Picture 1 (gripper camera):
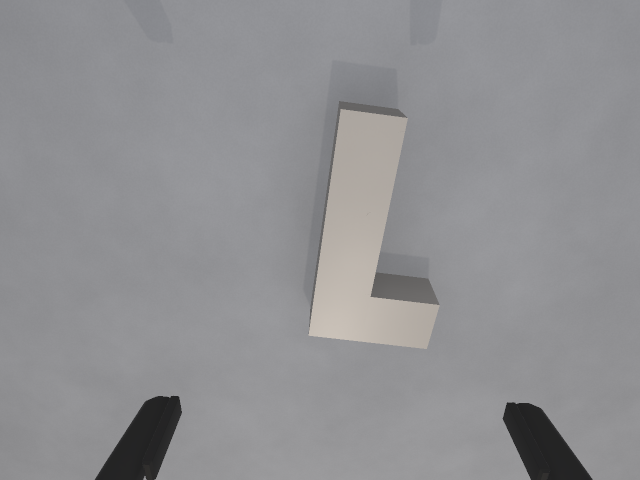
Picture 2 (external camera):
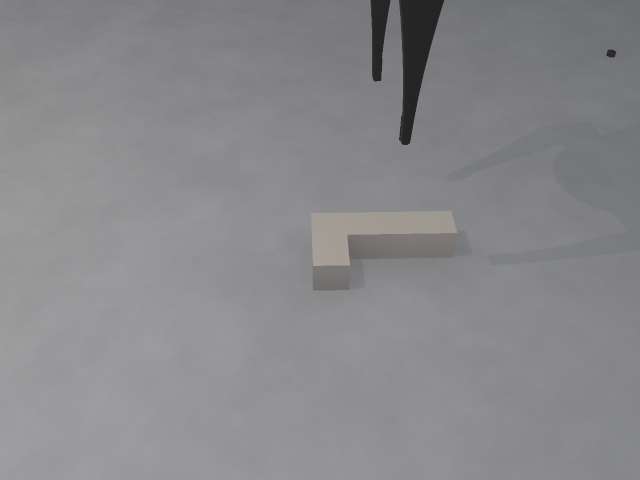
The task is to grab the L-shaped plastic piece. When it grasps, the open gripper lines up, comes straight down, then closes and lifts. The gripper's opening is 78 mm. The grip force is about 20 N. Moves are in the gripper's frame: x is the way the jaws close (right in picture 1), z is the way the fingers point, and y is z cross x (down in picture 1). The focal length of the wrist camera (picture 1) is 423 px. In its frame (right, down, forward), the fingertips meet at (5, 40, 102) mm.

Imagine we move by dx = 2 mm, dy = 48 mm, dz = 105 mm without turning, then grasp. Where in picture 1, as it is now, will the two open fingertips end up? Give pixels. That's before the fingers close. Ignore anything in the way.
(261, 315) and (412, 318)

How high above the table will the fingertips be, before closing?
15 mm

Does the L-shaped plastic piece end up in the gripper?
No.

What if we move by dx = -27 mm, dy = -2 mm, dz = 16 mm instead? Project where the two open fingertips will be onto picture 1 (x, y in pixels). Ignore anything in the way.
(100, 351) and (382, 356)

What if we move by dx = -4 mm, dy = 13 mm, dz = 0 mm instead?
(173, 441) and (479, 447)

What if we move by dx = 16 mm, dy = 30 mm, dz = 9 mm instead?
(259, 457) and (529, 462)

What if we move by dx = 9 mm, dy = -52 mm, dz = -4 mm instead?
(185, 207) and (617, 213)

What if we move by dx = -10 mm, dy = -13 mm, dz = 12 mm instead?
(151, 330) and (458, 335)

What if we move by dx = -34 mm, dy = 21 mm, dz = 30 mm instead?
(115, 379) and (353, 383)

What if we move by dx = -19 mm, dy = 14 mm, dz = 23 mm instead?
(148, 377) and (402, 382)
